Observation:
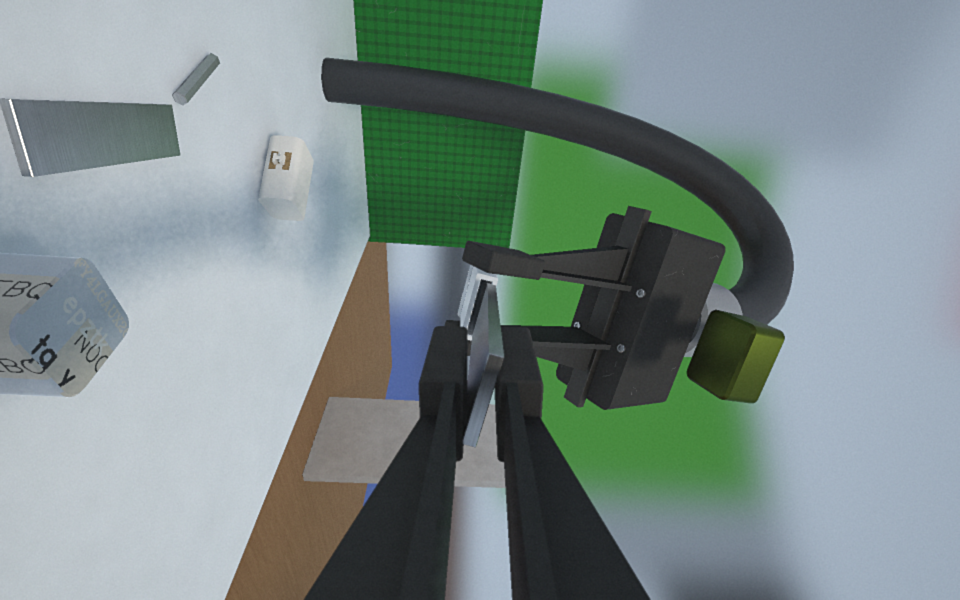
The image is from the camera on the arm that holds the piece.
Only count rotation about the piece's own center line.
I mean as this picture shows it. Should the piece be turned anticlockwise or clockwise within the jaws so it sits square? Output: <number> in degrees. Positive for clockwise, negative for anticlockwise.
-15

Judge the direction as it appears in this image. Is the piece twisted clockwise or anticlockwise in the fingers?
Clockwise

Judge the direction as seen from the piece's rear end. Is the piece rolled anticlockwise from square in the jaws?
No

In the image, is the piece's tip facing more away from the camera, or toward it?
Away
